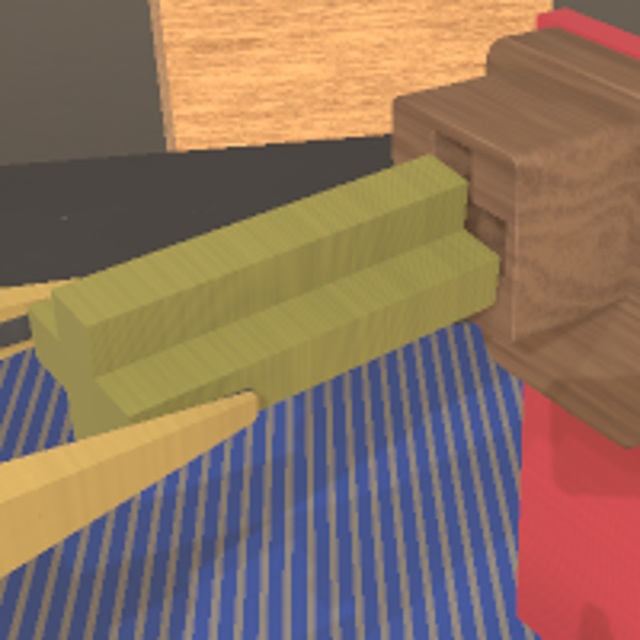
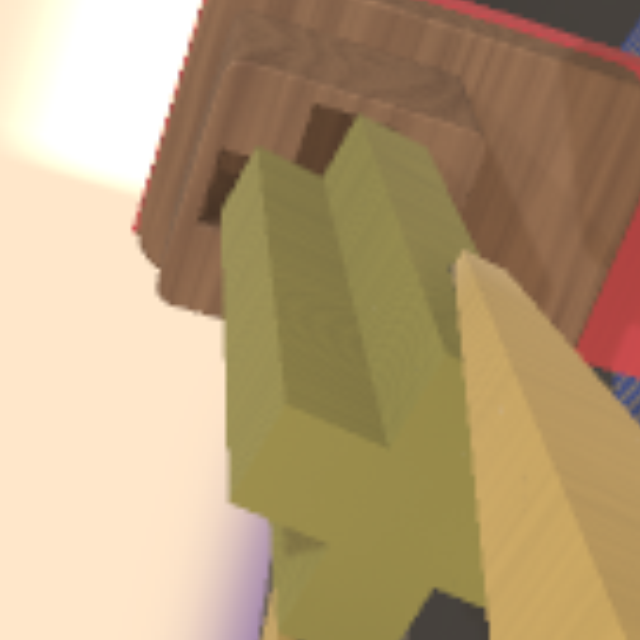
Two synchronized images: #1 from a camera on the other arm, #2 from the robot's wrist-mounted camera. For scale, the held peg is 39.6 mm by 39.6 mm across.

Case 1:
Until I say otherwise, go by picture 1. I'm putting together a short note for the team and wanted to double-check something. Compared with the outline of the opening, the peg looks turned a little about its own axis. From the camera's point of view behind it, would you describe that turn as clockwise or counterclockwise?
Clockwise
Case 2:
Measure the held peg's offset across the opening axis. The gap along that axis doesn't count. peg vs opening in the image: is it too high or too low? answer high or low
low
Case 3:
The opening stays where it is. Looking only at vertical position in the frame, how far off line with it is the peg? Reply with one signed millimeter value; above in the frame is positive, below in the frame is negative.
-3.3 mm
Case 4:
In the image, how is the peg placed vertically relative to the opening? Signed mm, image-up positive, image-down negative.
-3.3 mm
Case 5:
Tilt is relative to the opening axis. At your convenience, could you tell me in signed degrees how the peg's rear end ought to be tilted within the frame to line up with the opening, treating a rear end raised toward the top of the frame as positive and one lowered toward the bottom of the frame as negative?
+4°
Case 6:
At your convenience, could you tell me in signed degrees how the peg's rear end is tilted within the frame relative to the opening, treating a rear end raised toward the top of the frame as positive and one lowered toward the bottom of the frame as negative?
-4°
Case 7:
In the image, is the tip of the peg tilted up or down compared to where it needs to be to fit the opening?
up
